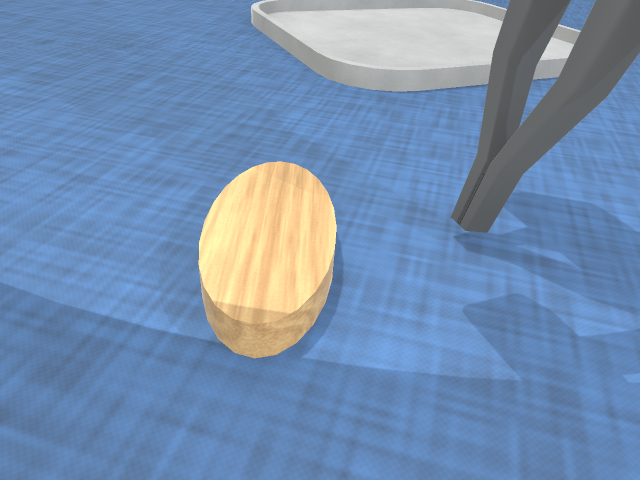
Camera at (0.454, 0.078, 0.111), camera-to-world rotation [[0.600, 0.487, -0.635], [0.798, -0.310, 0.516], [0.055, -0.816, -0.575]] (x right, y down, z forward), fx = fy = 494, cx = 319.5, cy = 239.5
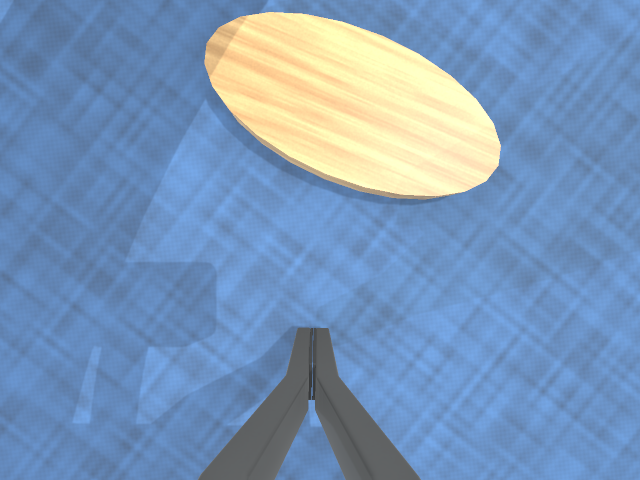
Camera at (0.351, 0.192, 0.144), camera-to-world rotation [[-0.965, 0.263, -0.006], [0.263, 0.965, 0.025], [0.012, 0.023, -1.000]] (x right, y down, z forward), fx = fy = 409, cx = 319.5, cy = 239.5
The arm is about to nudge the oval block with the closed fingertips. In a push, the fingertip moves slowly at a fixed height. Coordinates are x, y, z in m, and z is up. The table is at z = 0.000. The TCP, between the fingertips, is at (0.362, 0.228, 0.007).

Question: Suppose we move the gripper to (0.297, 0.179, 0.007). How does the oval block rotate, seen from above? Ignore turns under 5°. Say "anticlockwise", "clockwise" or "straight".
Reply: anticlockwise

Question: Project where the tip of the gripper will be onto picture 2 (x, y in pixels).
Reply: (460, 152)

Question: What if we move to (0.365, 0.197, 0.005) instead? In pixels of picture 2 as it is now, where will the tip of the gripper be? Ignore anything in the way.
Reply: (277, 255)

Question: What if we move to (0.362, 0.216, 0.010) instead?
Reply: (303, 311)

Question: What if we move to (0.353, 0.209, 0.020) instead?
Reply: (322, 289)

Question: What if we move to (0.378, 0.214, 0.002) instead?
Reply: (256, 311)

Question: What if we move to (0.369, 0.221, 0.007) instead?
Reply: (285, 327)
